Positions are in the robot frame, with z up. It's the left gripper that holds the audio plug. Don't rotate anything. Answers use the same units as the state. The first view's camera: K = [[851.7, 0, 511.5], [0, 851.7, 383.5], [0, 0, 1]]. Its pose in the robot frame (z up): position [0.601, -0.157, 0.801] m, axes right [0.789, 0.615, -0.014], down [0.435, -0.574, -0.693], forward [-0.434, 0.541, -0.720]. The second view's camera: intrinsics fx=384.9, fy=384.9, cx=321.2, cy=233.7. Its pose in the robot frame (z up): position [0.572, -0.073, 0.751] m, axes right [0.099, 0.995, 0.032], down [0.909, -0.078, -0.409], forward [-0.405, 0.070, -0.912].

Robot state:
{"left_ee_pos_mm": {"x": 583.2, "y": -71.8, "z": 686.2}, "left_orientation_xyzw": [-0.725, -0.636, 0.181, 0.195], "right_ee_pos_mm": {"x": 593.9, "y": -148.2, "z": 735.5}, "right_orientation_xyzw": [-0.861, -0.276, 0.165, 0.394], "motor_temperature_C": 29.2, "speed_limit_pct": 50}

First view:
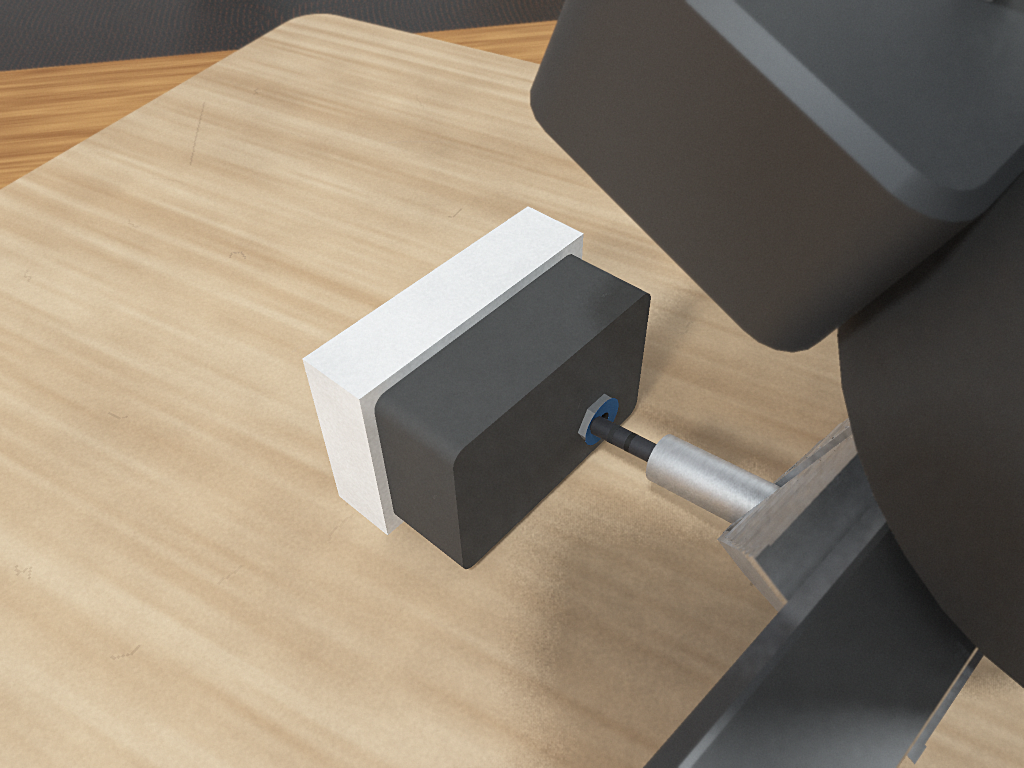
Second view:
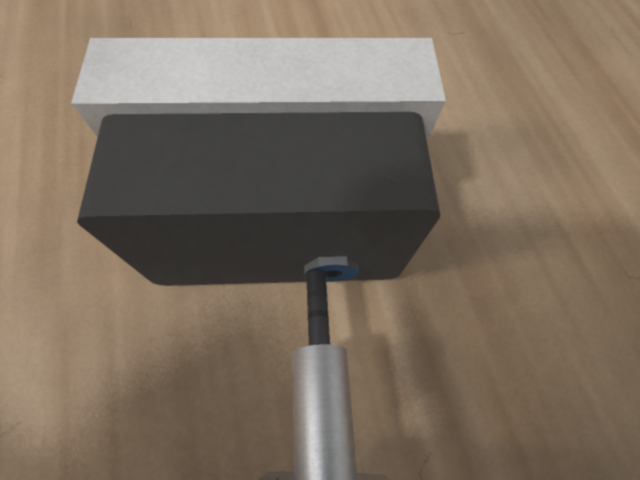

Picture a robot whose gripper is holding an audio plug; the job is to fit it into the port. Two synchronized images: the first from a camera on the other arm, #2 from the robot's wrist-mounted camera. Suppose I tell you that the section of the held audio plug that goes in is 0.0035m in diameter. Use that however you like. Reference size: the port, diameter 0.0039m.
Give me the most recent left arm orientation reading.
[-0.725, -0.636, 0.181, 0.195]

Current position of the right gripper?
{"x": 593.9, "y": -148.2, "z": 735.5}

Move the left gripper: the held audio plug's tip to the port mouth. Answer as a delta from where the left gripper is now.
{"x": -0.1, "y": 3.0, "z": -2.1}

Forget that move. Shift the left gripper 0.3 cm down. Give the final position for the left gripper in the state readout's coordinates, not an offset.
{"x": 583.2, "y": -71.8, "z": 683.2}
